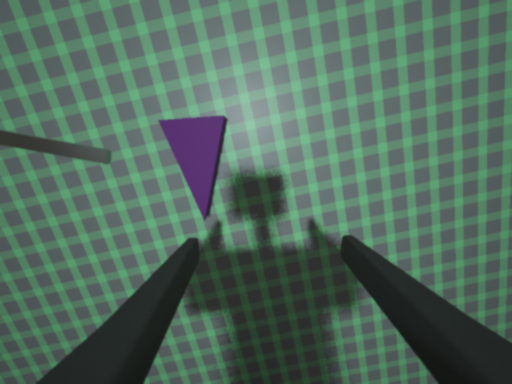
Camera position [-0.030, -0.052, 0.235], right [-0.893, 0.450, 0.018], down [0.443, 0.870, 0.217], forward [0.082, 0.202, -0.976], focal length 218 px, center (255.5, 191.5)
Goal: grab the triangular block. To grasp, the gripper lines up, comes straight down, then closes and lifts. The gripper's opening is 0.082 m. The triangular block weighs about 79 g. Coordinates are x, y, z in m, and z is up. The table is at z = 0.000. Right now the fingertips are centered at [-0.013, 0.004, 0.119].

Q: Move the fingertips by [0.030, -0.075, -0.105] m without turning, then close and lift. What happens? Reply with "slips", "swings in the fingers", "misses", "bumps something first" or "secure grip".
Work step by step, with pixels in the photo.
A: Open fingertips: [160, 149] and [243, 148]
Their height above the table: 0.014 m
Way in: clear.
The fingers overlap it by 0.017 m from their tips.
Width at the pads: 0.045 m
Once gripped, the pads press on it about 15° from head-on.
Weight: about 79 g
Center of mass: [199, 153], 0.005 m horizontally from the middle of where it's gripped
The pads can hold that.
Answer: secure grip

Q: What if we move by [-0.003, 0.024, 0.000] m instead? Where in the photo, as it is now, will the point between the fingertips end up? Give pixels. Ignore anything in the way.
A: [293, 278]

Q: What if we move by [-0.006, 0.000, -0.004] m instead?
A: [278, 239]
